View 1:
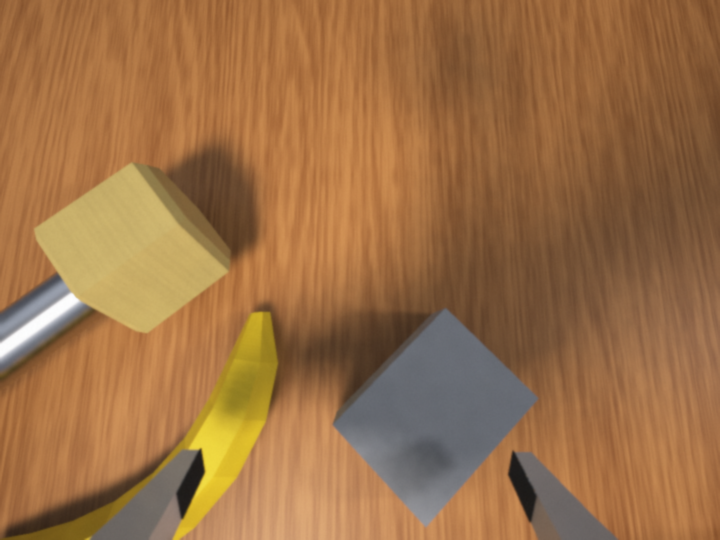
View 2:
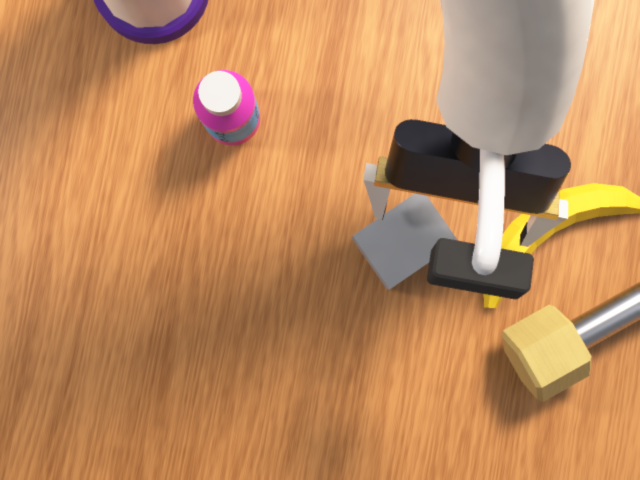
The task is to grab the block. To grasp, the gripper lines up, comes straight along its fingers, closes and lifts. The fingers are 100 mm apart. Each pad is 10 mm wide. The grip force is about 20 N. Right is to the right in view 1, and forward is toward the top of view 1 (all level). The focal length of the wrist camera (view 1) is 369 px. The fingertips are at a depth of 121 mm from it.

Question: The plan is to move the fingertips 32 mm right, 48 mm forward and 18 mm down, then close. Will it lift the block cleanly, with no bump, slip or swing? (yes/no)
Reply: no
